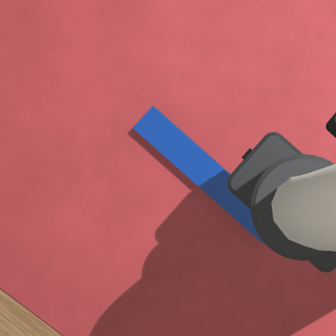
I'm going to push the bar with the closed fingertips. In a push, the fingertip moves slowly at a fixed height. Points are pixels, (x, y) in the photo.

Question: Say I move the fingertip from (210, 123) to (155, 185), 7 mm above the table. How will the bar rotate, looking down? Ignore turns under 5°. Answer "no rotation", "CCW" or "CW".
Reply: CCW
